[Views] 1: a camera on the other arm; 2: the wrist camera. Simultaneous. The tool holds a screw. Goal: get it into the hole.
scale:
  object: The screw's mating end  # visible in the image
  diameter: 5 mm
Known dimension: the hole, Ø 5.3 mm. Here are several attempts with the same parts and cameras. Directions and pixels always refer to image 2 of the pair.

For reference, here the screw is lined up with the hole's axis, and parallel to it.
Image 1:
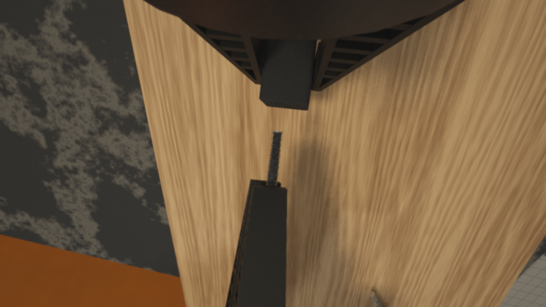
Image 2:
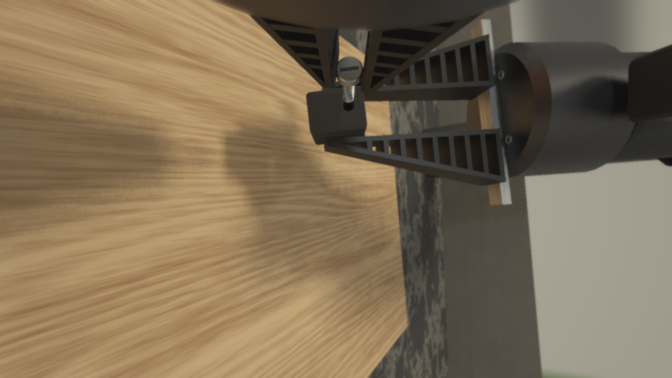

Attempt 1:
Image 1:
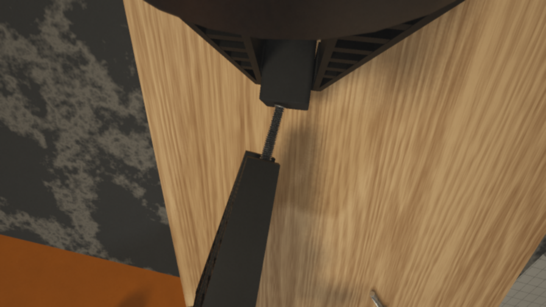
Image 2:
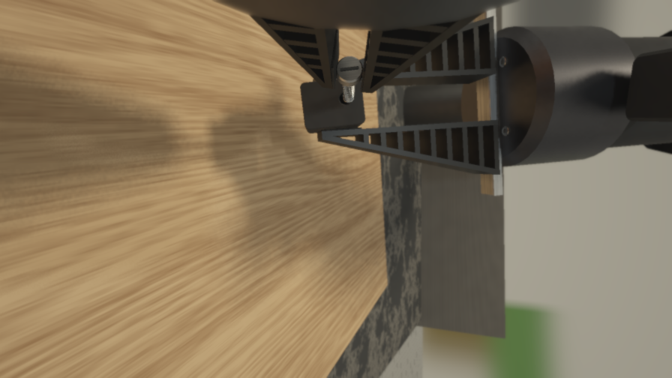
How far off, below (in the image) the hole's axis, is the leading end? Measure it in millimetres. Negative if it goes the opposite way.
-0.2
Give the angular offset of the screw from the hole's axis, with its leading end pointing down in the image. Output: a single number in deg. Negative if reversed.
9
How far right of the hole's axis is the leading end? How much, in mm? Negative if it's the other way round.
1.2
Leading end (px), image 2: x=348, y=97
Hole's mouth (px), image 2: x=345, y=98
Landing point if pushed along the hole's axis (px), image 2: x=348, y=97
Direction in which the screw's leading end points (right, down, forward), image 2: [0.02, 0.07, 1.00]
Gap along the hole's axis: 1.2 mm

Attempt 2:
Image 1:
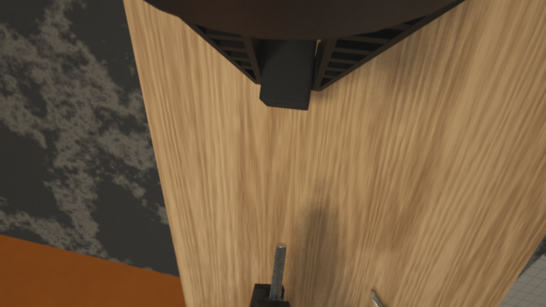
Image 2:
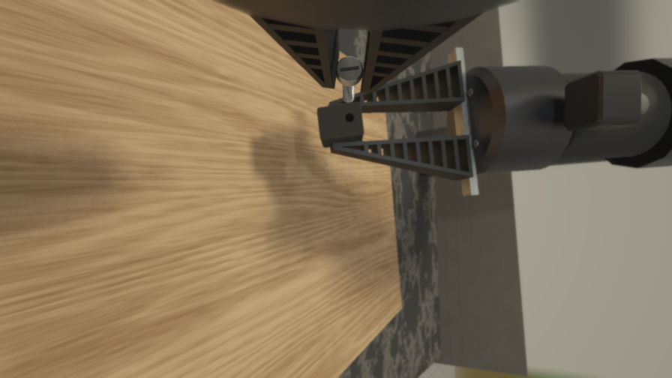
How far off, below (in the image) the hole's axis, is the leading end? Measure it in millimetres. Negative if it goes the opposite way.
7.4
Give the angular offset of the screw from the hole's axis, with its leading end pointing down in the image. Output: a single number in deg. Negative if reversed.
0
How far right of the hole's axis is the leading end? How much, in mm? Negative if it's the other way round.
-1.3
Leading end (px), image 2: x=348, y=97
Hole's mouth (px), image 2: x=349, y=117
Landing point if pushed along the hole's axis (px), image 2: x=347, y=129
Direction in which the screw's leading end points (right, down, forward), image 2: [0.02, 0.07, 1.00]
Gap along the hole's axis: 60.6 mm
